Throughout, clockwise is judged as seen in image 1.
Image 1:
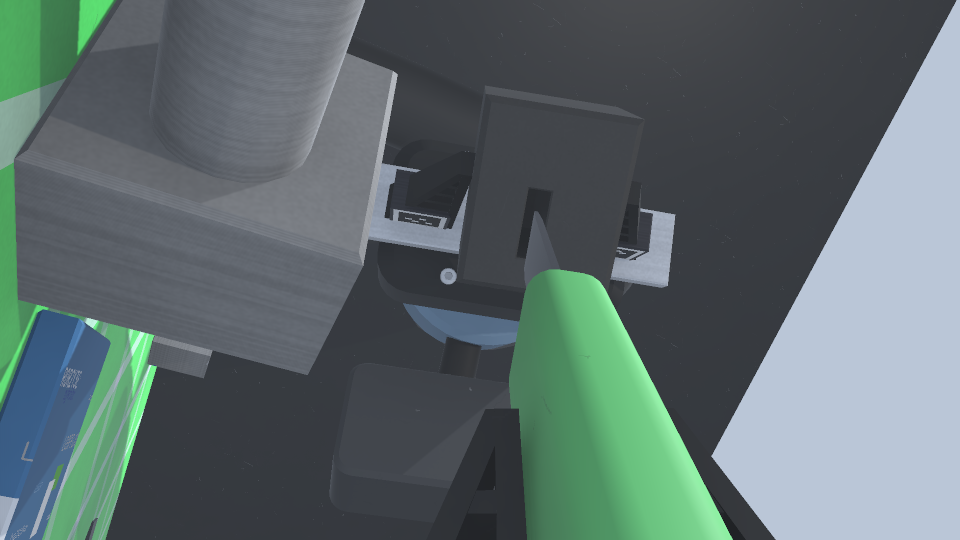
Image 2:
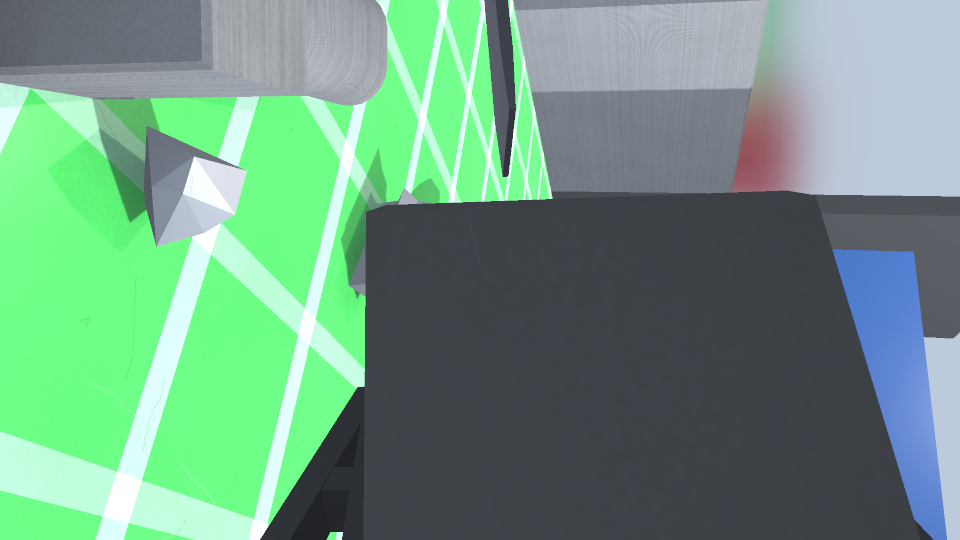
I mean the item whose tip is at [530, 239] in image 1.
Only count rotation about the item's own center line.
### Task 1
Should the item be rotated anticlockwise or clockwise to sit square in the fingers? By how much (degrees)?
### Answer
Anticlockwise, 9°

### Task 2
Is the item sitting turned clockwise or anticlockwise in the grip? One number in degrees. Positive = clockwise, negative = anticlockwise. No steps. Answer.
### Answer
+9
